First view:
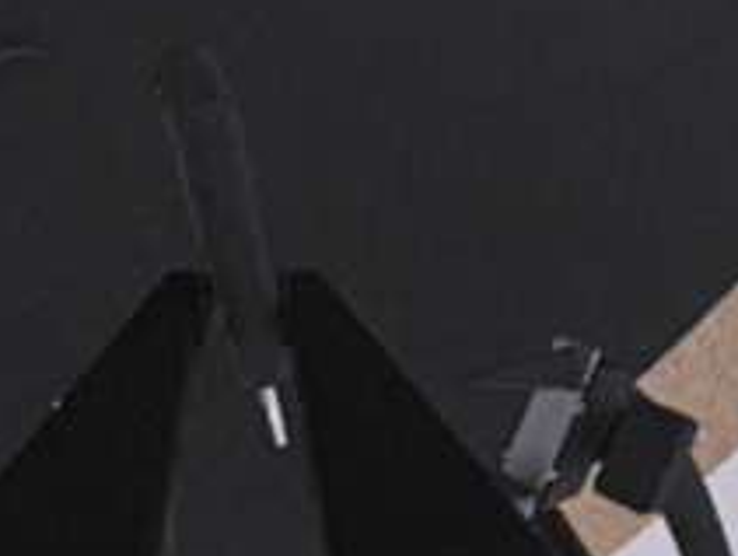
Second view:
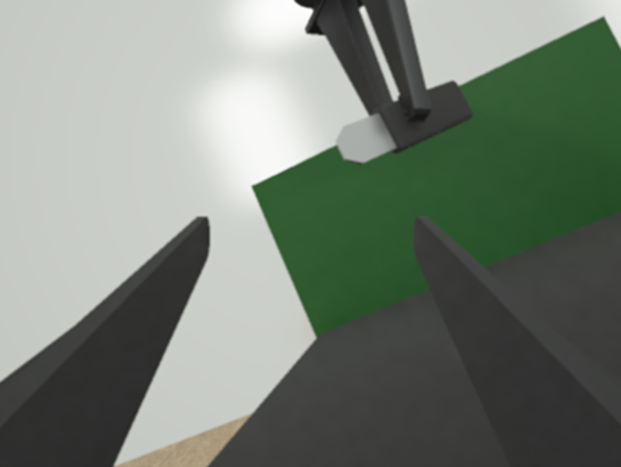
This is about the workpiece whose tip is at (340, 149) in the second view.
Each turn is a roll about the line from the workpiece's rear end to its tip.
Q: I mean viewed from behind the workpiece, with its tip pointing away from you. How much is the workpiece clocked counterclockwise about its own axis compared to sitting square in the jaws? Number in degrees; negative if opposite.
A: 16

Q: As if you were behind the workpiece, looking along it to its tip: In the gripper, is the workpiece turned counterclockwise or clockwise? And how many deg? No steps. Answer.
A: counterclockwise, 16°

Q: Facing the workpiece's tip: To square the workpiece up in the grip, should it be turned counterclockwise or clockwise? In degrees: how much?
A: counterclockwise, 16°

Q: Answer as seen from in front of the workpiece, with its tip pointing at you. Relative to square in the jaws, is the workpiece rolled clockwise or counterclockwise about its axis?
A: clockwise
